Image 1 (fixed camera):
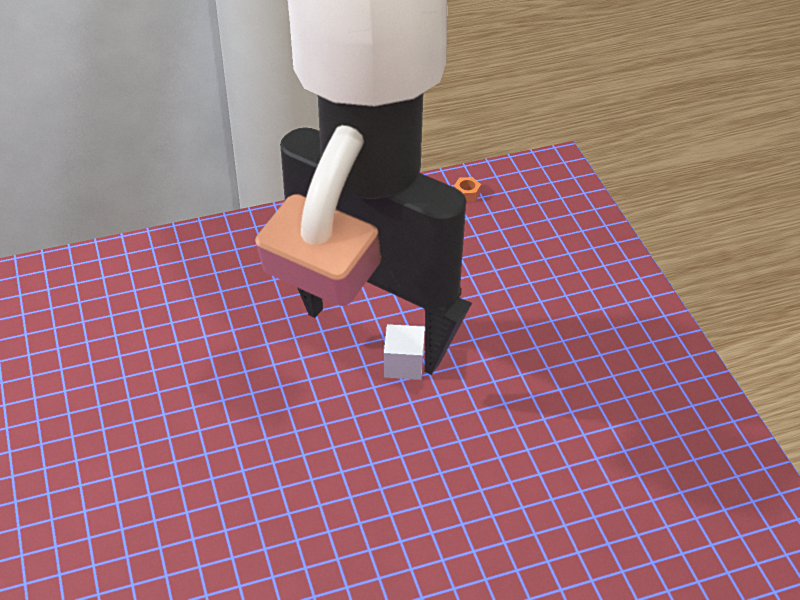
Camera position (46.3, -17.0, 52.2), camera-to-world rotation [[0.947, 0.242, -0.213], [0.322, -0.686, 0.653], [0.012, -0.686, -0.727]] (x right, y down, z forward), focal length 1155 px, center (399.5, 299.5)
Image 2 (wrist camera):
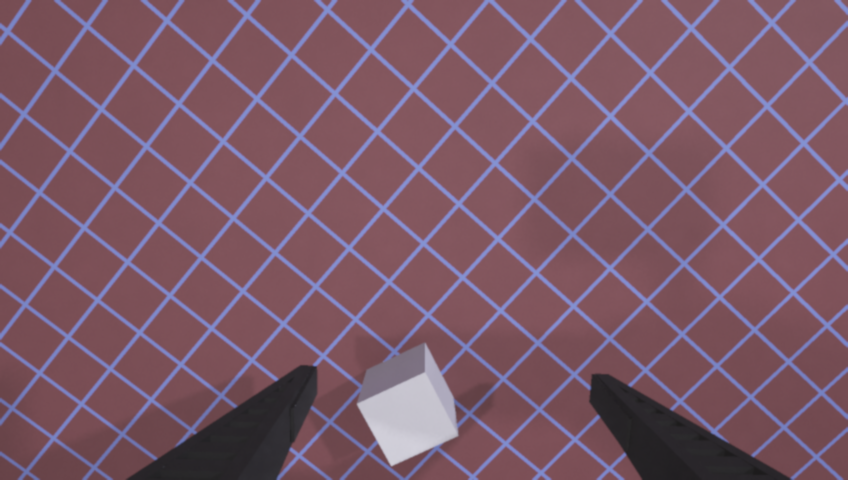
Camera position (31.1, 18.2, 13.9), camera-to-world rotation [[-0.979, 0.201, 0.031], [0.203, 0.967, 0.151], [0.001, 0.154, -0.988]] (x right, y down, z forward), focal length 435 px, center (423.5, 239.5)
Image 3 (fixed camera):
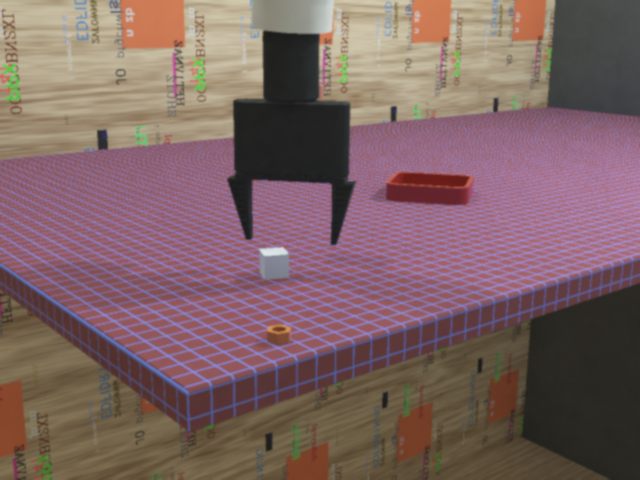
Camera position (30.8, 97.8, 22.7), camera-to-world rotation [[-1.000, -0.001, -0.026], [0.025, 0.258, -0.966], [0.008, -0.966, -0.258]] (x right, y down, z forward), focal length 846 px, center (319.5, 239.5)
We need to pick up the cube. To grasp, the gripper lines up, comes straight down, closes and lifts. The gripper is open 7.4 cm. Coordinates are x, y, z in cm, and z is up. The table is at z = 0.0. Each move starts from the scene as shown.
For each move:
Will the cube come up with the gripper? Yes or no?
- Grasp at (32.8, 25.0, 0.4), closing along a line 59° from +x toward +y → Yes
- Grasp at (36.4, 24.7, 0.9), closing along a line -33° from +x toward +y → No
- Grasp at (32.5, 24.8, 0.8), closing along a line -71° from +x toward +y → Yes
